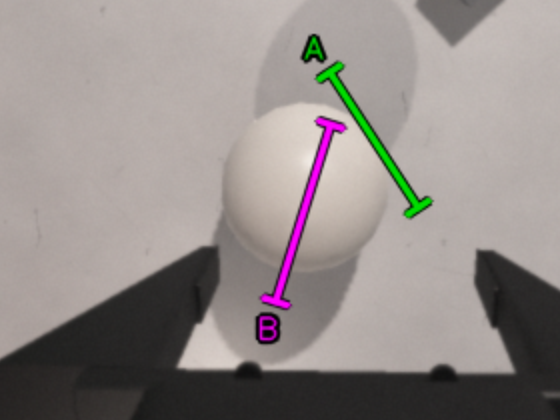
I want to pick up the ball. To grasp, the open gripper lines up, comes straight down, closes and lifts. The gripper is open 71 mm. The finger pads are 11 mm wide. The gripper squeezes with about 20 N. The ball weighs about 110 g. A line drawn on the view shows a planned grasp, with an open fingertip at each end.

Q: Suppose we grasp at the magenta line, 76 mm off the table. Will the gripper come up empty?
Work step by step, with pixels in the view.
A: Open fingertips: (275, 301) and (330, 124)
Way in: clear.
Between the pads: nothing. They close 5 mm short of it.
Answer: Yes.
